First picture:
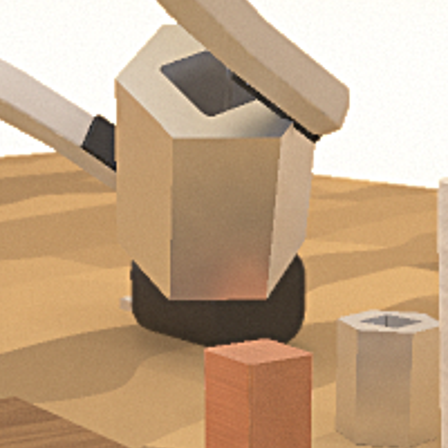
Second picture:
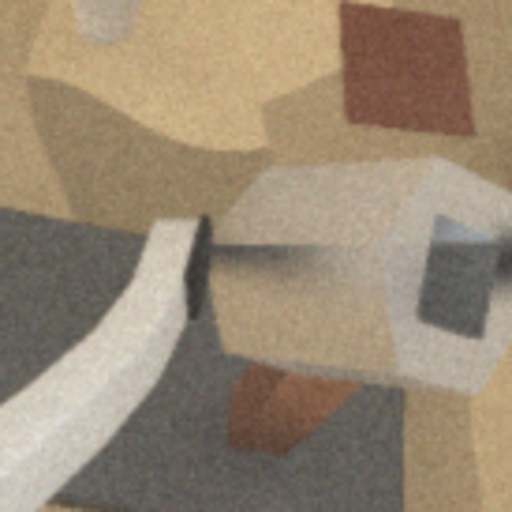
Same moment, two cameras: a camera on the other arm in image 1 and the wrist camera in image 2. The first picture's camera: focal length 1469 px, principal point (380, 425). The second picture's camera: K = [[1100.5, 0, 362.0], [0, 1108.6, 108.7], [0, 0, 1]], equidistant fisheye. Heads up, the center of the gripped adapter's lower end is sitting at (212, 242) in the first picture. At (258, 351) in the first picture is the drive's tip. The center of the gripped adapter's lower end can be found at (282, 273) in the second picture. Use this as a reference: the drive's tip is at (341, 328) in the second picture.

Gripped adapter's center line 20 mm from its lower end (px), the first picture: (216, 146)
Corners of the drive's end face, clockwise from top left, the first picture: (201, 348), (266, 338), (315, 354), (249, 365)
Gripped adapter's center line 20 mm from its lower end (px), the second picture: (384, 277)
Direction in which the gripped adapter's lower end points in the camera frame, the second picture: [-0.71, 0.08, 0.70]
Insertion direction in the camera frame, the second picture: [-0.32, 0.51, 0.80]
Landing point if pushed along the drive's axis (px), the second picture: (257, 311)
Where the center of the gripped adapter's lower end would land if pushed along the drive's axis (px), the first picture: (212, 334)

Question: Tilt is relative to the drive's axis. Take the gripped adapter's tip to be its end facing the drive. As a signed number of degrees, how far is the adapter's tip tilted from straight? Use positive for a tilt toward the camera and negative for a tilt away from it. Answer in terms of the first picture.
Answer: -34°

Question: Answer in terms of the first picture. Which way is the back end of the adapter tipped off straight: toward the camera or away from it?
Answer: The back end is tipped toward the camera.

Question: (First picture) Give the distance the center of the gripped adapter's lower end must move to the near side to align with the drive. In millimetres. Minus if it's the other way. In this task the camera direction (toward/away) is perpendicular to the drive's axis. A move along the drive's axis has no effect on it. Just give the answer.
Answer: 11.3

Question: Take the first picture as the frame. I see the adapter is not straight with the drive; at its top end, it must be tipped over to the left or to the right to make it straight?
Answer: It must be tipped to the left.

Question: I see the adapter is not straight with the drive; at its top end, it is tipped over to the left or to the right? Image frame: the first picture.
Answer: It is tipped to the right.

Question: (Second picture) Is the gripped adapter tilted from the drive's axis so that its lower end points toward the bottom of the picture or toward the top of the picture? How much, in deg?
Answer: 18° up
